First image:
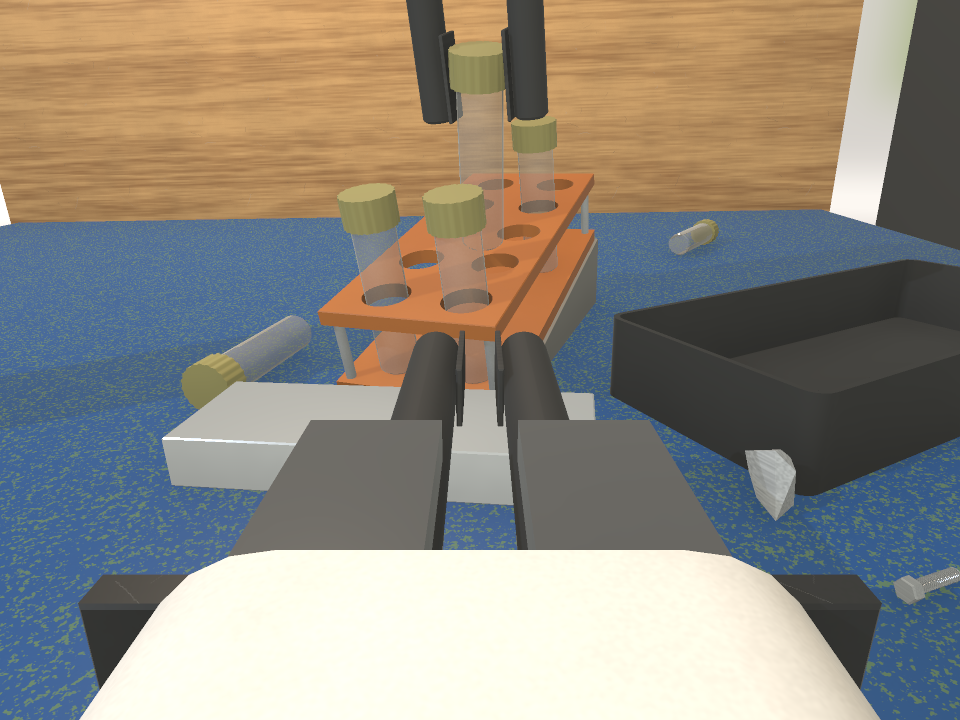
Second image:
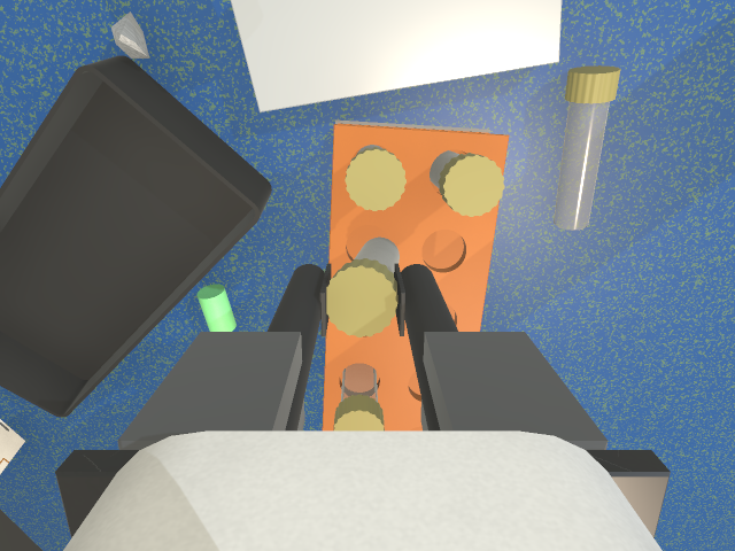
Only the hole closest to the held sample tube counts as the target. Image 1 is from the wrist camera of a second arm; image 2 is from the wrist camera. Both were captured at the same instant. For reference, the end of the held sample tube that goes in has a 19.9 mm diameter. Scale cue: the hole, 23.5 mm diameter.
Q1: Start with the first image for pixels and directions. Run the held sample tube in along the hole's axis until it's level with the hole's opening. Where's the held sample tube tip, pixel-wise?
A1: x=484, y=260

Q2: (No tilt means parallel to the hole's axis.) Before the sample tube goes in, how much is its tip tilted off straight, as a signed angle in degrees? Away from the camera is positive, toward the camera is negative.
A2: +7°

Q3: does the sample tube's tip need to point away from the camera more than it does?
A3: no

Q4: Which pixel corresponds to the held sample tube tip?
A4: x=482, y=241

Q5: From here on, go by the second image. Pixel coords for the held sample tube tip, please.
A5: x=380, y=256

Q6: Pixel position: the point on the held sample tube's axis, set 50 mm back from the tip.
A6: x=370, y=278

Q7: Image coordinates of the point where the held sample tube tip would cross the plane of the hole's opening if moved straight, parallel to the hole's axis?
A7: x=379, y=251

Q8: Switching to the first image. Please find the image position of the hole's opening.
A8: x=495, y=263

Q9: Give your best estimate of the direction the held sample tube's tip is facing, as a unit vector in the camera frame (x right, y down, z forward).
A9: [0.02, 0.77, 0.63]

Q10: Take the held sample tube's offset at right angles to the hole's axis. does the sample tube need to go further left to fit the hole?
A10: no

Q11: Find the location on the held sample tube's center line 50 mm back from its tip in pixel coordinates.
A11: x=480, y=140

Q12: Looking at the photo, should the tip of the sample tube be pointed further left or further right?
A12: It should be pointed further right.

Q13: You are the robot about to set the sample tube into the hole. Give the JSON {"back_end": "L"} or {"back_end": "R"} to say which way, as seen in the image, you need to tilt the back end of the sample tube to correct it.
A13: {"back_end": "L"}

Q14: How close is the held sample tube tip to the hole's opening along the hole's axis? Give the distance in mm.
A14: 10.1 mm

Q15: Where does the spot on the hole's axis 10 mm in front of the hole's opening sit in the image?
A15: x=493, y=244

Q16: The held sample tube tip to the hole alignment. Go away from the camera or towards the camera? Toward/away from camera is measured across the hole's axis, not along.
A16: Towards

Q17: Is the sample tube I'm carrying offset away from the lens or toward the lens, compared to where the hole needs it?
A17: It's offset away from the lens.

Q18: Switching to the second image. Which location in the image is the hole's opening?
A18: x=368, y=247

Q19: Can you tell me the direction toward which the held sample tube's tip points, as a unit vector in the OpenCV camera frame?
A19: [0.11, -0.23, 0.97]
